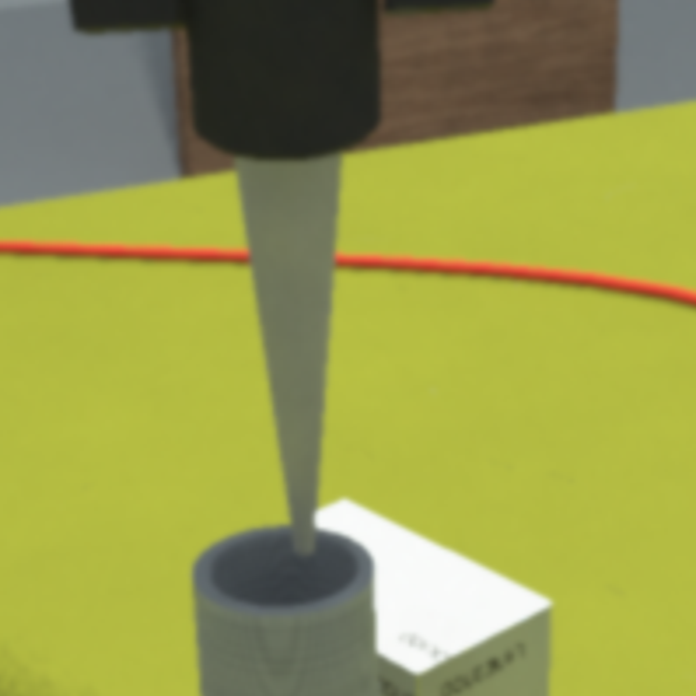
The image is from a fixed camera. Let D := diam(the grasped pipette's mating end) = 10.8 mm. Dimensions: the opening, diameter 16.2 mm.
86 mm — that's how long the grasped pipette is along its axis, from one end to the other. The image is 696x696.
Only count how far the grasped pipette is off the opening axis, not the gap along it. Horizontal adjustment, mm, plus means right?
-2.3 mm
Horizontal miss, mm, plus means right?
2.3 mm
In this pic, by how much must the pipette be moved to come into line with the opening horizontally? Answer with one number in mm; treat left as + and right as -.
+2.3 mm
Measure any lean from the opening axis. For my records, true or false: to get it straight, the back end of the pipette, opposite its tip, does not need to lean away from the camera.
False
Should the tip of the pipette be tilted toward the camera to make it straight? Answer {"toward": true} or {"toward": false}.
{"toward": true}
